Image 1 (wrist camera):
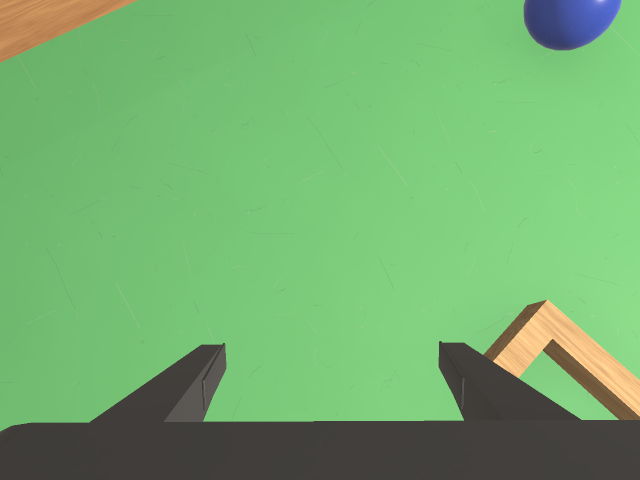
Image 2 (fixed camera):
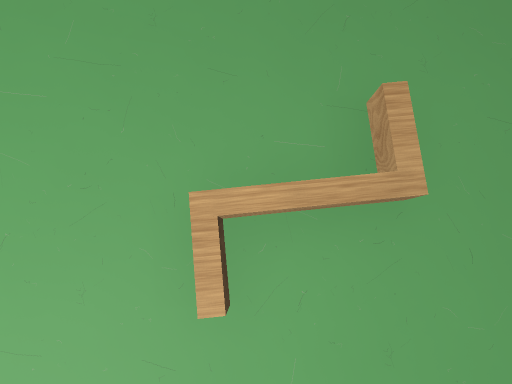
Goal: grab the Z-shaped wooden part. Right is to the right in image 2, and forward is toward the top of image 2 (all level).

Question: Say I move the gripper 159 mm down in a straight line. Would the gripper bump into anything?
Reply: Yes.
